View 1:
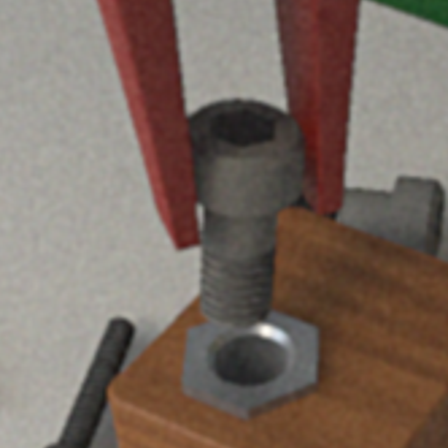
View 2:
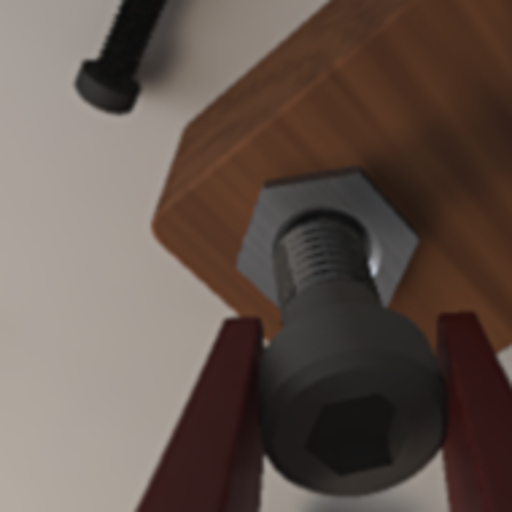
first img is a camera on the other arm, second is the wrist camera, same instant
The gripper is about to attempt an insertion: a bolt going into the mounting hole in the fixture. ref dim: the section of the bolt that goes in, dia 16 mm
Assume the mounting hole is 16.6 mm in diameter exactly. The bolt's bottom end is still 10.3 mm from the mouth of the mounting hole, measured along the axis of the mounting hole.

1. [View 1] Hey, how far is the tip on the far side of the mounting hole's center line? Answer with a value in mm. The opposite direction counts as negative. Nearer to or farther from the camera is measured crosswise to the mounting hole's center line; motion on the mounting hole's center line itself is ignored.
+4.5
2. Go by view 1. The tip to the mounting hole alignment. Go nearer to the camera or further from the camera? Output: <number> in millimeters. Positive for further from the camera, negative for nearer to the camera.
-4.5
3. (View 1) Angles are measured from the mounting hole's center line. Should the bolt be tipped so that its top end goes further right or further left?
left
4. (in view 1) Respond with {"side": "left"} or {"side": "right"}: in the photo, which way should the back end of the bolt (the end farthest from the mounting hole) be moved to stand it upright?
{"side": "left"}
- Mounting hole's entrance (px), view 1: [250, 355]
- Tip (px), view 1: [236, 307]
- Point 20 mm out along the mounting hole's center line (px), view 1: [243, 285]
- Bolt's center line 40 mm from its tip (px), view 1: [242, 148]
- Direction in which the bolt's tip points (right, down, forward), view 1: [-0.11, 0.71, 0.70]
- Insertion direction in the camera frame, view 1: [0.00, 0.67, 0.74]
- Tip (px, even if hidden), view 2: [319, 260]
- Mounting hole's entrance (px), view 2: [326, 253]
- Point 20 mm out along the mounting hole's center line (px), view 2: [325, 317]
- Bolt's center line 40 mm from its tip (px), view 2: [353, 412]
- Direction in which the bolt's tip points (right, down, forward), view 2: [-0.14, -0.58, 0.80]
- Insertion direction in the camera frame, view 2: [-0.01, -0.60, 0.80]
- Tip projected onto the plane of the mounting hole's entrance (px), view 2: [320, 230]
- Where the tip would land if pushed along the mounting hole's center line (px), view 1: [240, 341]
